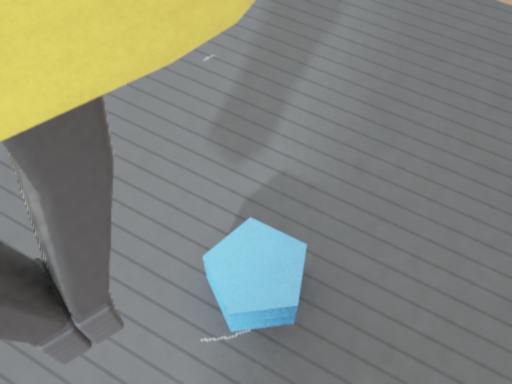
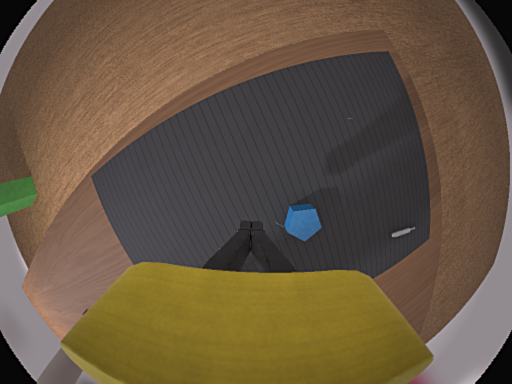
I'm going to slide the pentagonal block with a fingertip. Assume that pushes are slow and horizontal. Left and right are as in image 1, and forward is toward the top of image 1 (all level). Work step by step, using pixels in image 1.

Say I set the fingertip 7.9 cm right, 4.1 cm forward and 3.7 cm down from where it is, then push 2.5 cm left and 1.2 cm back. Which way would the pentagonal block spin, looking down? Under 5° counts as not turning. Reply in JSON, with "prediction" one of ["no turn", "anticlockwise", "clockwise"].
Center of mass: [257, 276]
Path: [357, 232] to [286, 263]
Looking along the push, its line passes 0.1 cm left of the center of mass.
That leaves almost no lever to turn it.
Answer: {"prediction": "no turn"}
